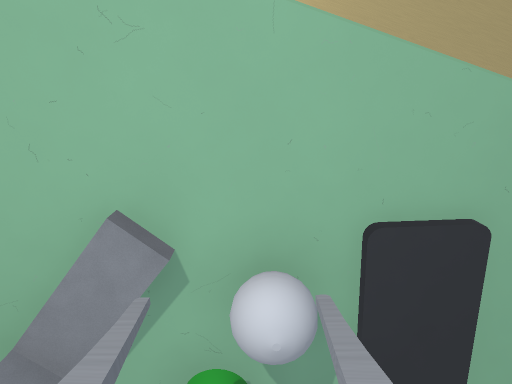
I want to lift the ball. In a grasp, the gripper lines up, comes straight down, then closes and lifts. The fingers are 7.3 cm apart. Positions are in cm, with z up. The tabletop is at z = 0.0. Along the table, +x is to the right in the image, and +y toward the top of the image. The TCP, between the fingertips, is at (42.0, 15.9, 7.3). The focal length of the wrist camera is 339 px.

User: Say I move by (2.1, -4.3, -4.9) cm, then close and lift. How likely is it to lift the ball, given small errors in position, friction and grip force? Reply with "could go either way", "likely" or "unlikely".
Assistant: likely

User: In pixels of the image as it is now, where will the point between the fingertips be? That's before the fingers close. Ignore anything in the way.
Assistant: (273, 314)

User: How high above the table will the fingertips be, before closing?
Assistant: 2.5 cm

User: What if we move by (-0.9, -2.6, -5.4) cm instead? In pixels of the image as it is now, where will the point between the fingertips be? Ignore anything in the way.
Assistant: (224, 285)

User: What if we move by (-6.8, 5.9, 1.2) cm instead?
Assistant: (37, 176)

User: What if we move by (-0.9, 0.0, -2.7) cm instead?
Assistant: (217, 269)
